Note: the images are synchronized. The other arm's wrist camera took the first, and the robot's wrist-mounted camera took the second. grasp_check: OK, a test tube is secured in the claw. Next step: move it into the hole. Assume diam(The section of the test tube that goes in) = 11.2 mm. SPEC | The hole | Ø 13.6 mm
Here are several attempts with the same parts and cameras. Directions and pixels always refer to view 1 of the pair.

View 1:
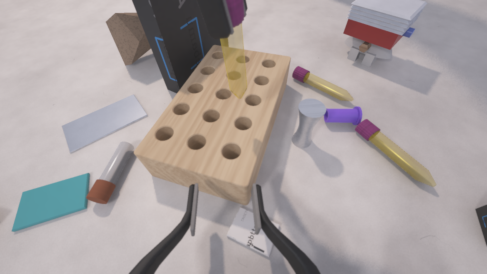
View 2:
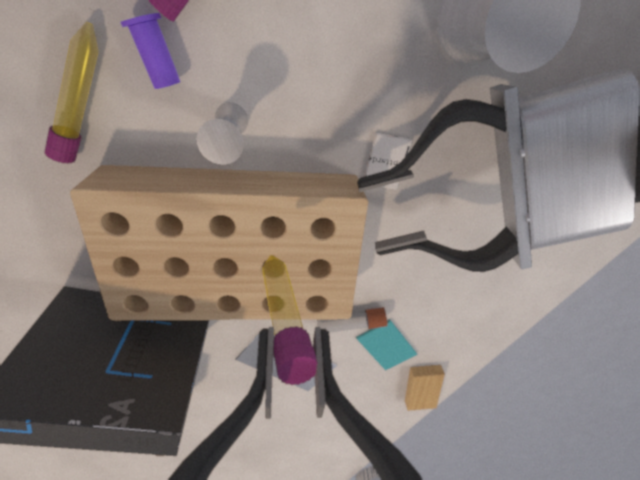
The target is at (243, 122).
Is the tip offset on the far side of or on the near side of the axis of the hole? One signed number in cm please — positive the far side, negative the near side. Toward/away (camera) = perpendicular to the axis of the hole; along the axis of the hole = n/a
0.1

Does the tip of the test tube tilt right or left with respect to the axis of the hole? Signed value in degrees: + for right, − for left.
3
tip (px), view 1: (239, 97)
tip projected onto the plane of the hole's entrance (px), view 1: (241, 122)
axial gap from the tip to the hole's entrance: 2.5 cm

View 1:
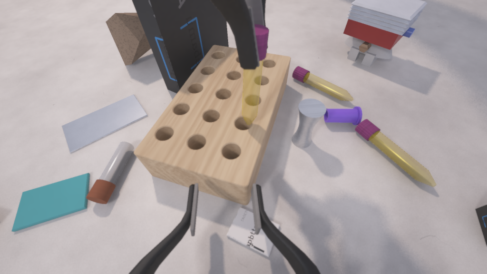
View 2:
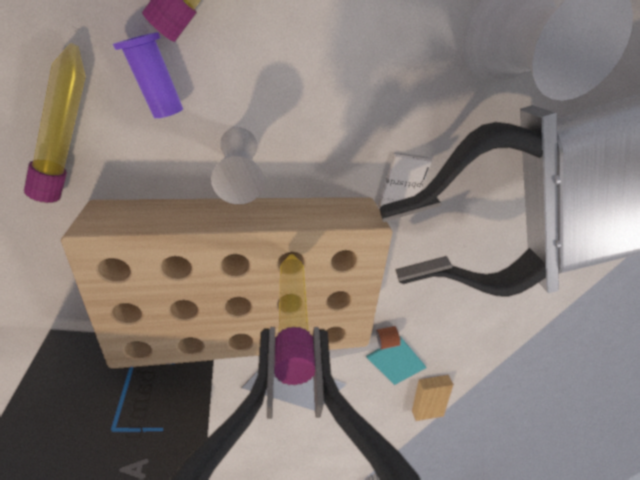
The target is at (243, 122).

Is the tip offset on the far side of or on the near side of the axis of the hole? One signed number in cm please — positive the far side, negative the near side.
-0.1

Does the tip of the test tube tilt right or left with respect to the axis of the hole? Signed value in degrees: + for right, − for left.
-3
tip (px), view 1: (248, 123)
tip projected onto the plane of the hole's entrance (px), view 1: (248, 124)
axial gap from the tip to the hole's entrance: 0.0 cm

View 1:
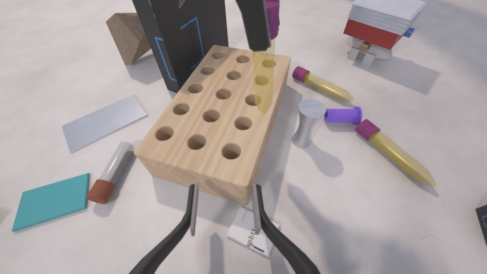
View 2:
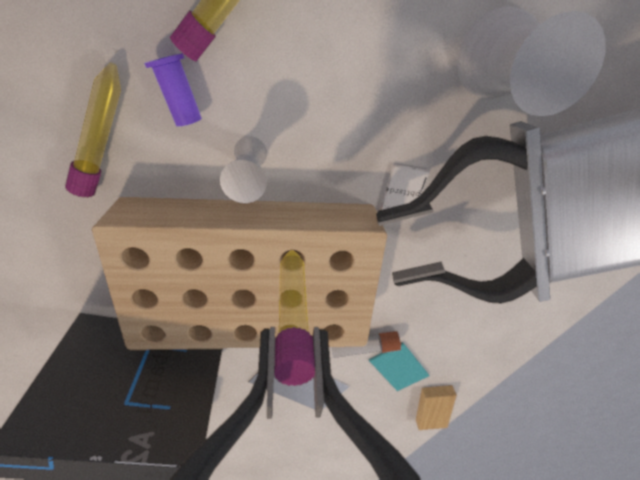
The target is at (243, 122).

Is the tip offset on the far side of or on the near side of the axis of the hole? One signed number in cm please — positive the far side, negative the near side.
-0.3

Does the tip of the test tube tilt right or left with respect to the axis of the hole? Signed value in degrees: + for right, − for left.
3
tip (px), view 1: (263, 112)
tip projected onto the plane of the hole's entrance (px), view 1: (262, 126)
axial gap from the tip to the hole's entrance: 1.5 cm

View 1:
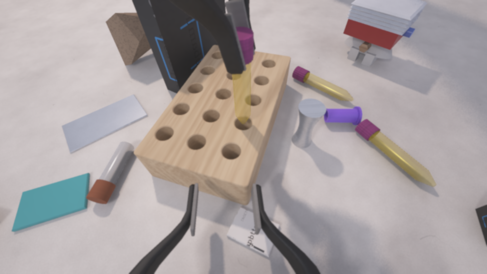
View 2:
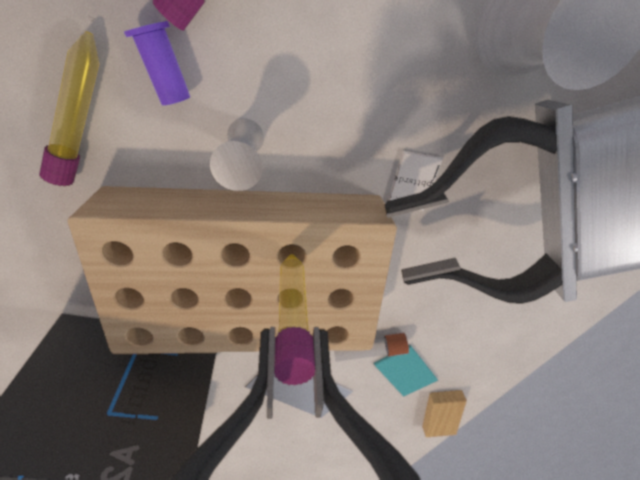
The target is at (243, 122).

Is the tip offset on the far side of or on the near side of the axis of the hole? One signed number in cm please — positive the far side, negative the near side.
0.0

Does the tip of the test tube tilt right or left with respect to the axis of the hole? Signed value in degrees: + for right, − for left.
0
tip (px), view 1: (243, 122)
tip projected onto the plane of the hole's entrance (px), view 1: (243, 122)
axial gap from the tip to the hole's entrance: 0.0 cm

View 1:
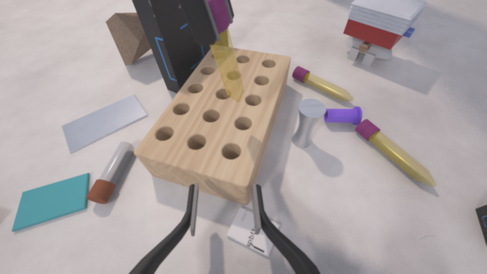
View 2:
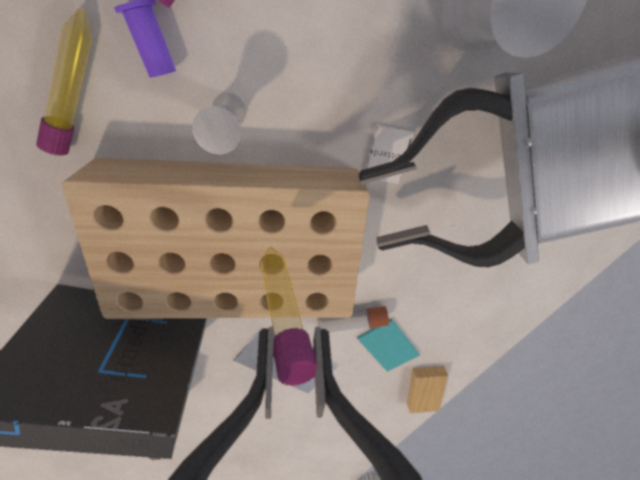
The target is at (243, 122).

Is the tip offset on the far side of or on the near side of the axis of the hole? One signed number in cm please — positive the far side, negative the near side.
0.1

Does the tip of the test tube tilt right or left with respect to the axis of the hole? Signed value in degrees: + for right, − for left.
9
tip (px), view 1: (238, 100)
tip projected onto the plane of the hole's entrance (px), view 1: (239, 121)
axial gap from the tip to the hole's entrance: 2.2 cm

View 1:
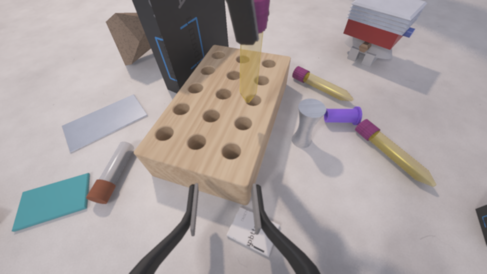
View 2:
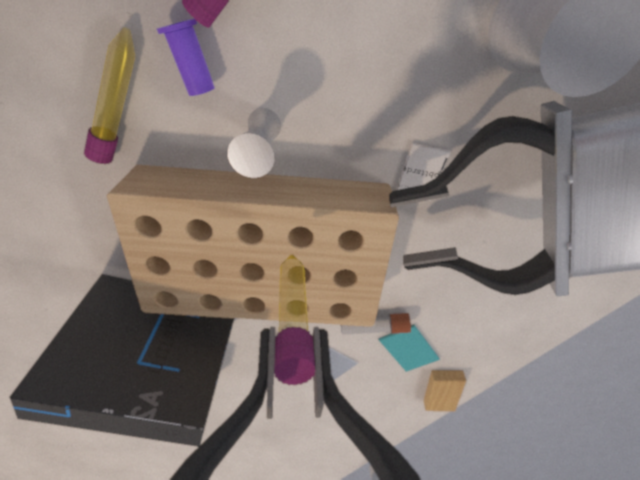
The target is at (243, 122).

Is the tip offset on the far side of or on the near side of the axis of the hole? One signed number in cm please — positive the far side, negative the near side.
0.2

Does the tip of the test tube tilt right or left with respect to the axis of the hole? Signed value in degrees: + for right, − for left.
-3
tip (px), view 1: (247, 101)
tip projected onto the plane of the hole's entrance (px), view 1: (247, 120)
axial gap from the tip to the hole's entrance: 2.0 cm
